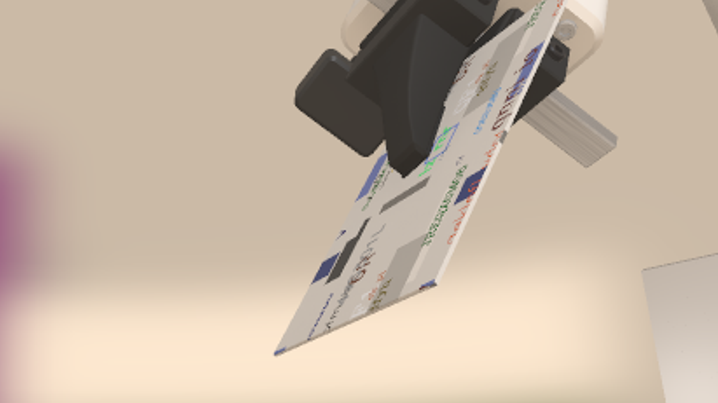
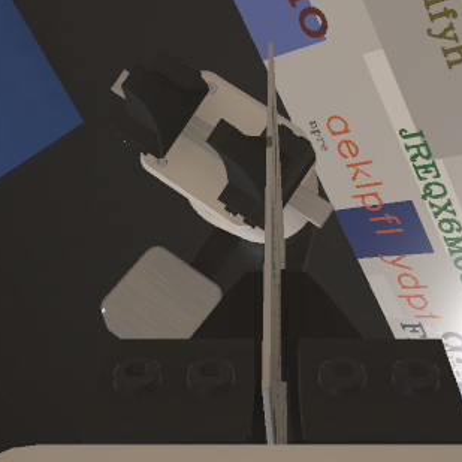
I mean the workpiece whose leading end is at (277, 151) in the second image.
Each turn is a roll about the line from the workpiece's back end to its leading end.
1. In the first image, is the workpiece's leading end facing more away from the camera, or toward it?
toward
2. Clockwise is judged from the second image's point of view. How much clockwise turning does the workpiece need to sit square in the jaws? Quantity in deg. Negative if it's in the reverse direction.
3
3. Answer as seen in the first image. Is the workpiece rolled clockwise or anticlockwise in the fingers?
clockwise
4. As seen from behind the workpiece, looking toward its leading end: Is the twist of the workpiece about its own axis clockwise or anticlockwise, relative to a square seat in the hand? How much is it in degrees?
anticlockwise, 3°
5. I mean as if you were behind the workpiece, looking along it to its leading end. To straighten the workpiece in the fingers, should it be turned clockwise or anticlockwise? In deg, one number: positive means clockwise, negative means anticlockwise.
3
